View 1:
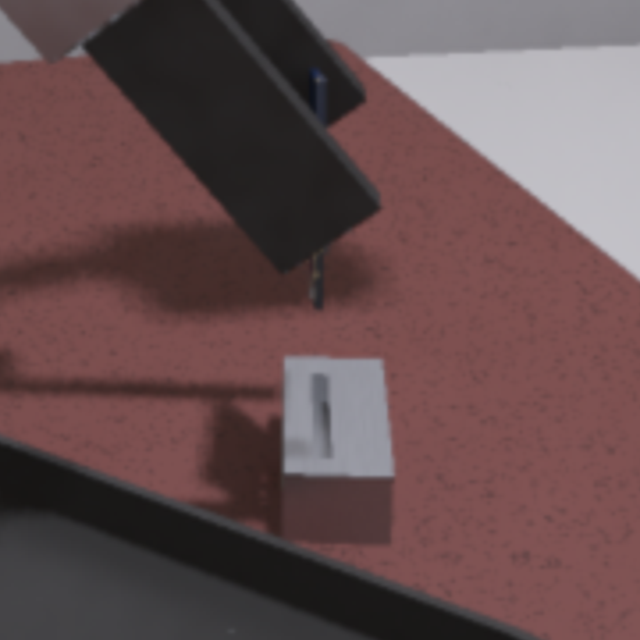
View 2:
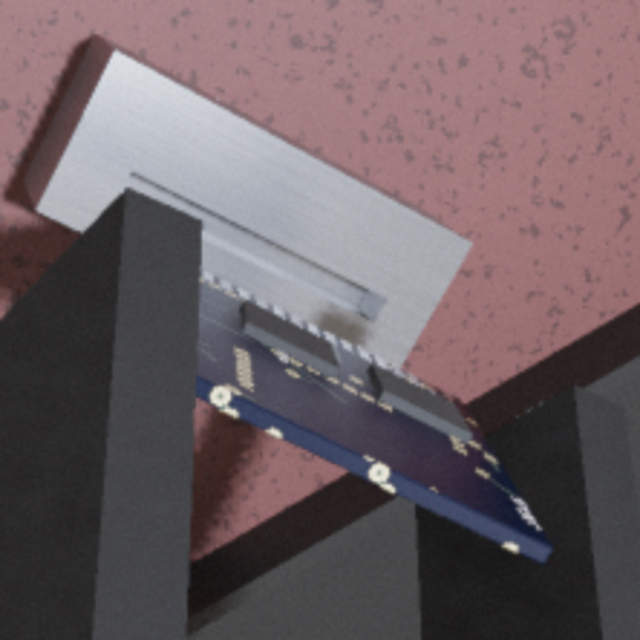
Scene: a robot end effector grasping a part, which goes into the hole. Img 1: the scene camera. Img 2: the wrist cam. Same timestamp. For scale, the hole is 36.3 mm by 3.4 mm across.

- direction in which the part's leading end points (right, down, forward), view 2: [-0.05, -0.32, 0.94]
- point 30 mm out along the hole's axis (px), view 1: (325, 270)

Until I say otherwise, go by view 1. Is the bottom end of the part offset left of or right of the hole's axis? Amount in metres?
left, 0.0018 m

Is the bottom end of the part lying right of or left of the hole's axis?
left

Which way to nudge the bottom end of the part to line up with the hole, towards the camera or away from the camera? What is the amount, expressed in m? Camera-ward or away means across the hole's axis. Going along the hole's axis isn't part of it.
away, 0.0004 m
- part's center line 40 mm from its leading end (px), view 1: (317, 84)
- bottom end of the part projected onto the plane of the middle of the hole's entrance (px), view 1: (311, 415)

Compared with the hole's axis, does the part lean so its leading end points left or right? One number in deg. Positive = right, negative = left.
1

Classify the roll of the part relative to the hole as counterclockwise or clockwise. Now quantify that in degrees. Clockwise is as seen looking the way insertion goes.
counterclockwise, 1°
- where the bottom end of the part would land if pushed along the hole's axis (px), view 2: (254, 265)

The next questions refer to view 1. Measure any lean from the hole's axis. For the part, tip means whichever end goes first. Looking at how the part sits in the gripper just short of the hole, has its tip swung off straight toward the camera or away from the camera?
Its tip has swung 14° toward the camera.

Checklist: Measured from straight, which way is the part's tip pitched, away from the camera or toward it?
The tip is pitched 14° toward the camera.
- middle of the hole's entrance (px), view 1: (321, 414)
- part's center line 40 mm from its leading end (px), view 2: (353, 456)
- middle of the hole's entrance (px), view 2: (258, 250)
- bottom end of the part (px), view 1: (315, 296)
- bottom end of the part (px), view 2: (314, 333)
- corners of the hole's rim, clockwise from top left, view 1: (311, 373), (328, 374), (332, 458), (313, 457)

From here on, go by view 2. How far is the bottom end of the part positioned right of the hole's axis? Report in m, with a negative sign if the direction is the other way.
-0.0006
